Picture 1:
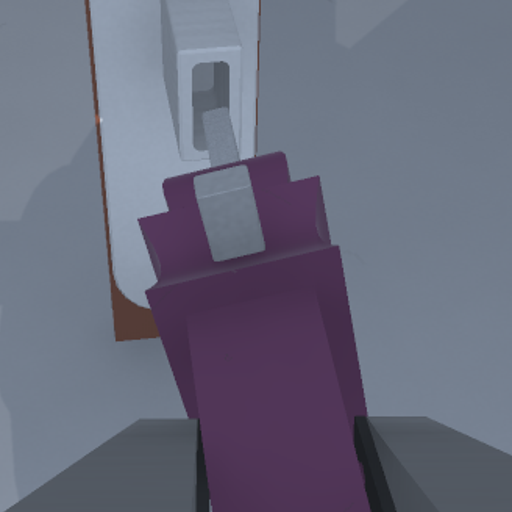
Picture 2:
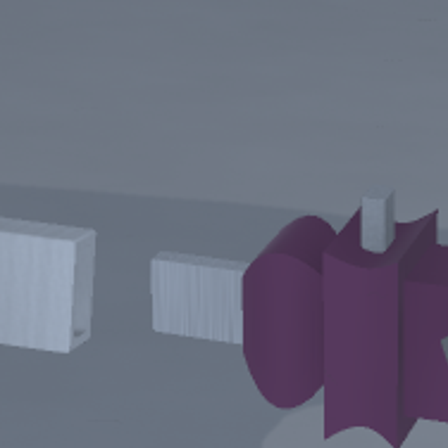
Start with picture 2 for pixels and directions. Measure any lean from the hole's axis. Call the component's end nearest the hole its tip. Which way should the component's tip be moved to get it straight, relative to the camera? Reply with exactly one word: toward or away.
toward
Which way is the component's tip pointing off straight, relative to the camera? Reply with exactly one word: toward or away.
away
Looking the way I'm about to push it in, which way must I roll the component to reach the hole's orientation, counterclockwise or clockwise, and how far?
Clockwise, 12°.
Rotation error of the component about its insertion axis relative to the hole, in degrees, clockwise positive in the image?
-12
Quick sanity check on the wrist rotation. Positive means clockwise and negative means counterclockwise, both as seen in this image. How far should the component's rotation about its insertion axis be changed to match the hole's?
12°
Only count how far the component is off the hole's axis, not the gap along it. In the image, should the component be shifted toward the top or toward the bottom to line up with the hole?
Toward the bottom
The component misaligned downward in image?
No
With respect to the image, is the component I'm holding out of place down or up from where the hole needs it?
up
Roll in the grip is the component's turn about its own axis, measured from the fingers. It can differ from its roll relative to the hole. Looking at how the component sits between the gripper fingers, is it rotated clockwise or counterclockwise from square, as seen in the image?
Counterclockwise
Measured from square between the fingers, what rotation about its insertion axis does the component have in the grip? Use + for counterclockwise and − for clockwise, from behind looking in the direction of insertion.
12°
